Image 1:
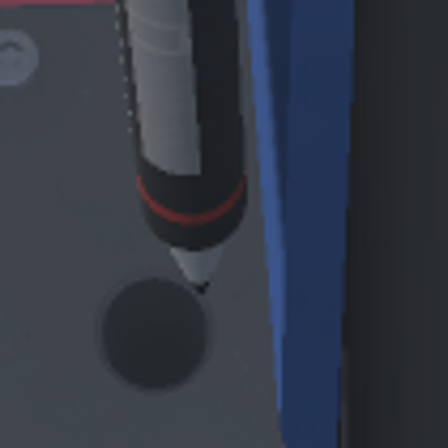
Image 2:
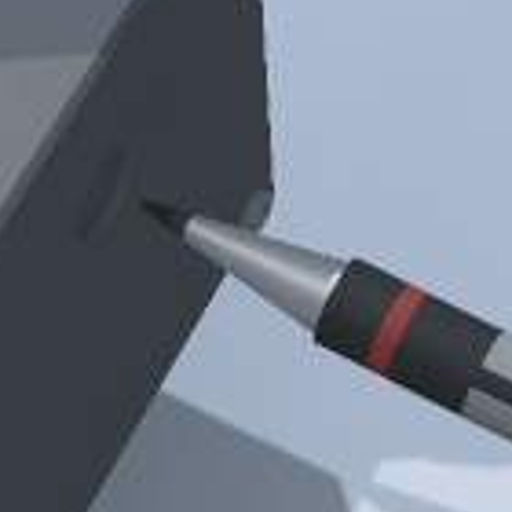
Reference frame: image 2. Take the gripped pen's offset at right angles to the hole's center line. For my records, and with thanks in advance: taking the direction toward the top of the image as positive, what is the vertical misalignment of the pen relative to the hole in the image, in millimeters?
+1 mm
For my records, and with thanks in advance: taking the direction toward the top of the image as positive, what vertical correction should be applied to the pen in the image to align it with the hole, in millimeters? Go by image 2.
-1 mm
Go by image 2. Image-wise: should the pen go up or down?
Down
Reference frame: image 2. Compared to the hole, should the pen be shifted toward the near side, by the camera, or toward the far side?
Toward the near side, 4 mm.
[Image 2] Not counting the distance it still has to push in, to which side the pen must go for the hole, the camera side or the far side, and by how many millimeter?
To the camera side, 4 mm.
